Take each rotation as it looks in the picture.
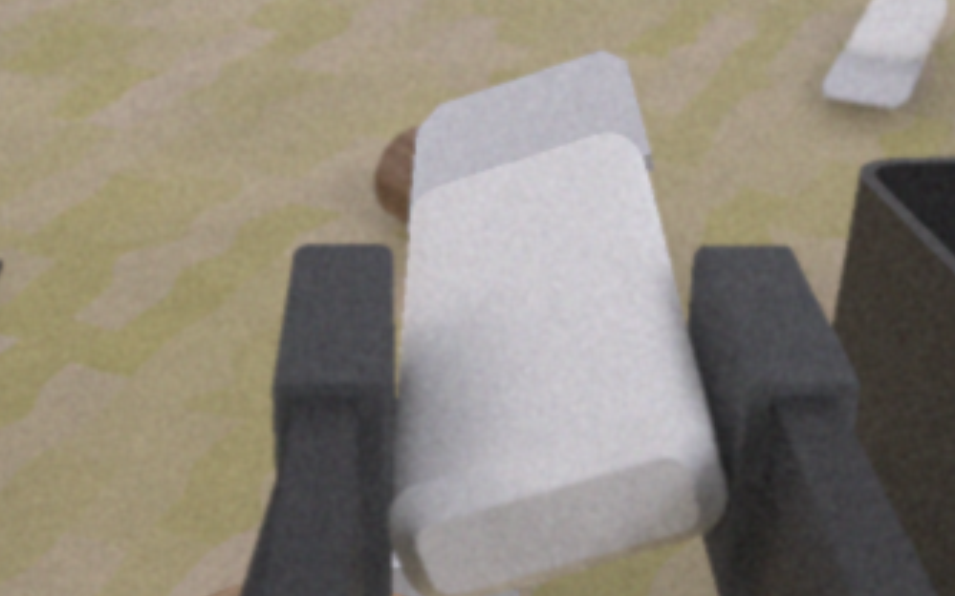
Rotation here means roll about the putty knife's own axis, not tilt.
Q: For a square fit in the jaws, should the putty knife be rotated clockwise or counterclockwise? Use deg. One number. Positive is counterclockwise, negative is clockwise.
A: -20
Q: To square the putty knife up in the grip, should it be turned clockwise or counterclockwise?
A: clockwise
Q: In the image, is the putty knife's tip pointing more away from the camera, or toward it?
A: away
